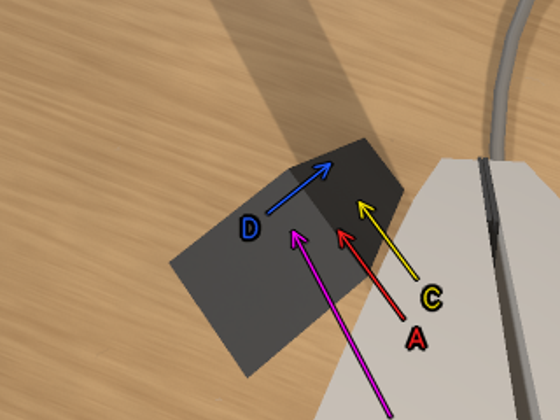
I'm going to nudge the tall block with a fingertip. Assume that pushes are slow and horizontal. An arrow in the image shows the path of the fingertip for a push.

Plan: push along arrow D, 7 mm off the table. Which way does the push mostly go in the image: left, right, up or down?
right

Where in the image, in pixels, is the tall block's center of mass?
(327, 213)

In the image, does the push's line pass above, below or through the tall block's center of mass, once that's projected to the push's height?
Above it

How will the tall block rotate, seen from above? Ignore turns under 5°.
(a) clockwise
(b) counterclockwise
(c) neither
a
